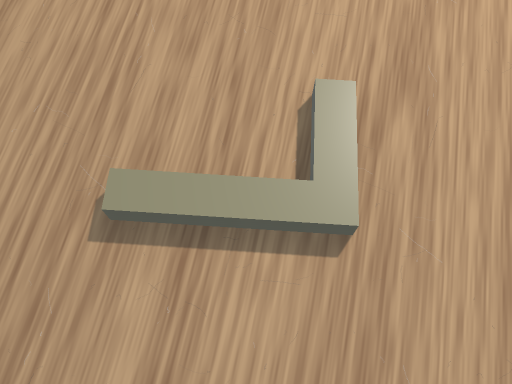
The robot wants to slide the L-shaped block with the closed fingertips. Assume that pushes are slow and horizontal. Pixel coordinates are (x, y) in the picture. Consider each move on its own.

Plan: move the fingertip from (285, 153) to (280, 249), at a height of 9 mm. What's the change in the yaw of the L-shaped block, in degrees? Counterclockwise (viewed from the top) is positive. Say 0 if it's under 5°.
-27

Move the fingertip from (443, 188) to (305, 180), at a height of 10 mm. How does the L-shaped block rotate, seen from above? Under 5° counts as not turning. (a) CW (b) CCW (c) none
c

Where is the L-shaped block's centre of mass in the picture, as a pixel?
(266, 179)
